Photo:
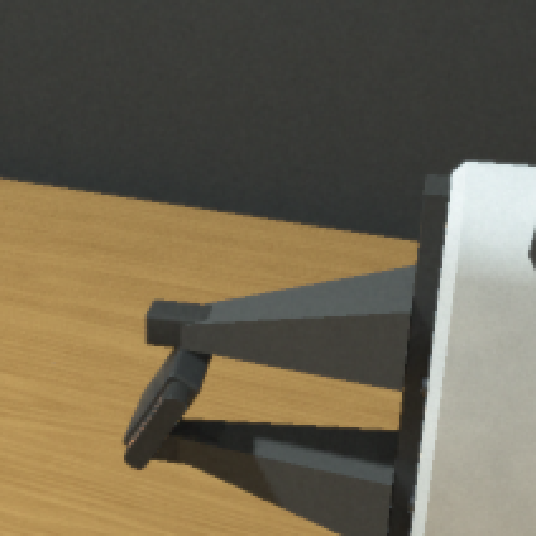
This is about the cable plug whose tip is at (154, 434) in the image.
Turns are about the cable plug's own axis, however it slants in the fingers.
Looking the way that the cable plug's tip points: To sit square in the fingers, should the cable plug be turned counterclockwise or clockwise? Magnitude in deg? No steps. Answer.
Clockwise, 30°
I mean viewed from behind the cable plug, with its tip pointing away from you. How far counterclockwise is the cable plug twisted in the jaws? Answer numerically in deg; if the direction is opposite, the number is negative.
30
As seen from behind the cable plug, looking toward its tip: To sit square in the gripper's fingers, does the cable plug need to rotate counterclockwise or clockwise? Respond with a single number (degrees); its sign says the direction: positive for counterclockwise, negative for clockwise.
-30
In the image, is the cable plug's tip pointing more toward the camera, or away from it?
Toward
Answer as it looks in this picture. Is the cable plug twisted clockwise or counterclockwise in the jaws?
Clockwise
